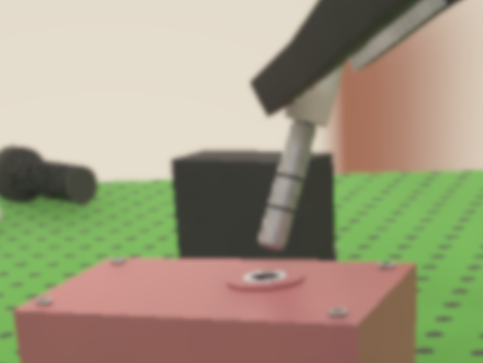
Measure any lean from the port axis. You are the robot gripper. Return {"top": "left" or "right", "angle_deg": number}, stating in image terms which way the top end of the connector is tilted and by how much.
{"top": "right", "angle_deg": 18.6}
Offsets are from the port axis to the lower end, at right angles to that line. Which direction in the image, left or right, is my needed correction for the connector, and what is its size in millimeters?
Left, 2 mm
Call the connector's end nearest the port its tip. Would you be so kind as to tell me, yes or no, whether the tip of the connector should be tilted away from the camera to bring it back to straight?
Yes
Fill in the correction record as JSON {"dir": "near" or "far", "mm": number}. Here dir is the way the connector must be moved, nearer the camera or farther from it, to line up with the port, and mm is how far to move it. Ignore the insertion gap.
{"dir": "near", "mm": 14}
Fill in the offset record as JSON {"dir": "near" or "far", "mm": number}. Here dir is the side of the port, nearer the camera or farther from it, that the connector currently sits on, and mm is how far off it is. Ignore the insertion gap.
{"dir": "far", "mm": 14}
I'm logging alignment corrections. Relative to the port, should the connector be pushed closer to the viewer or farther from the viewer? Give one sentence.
It should be pushed closer to the viewer.
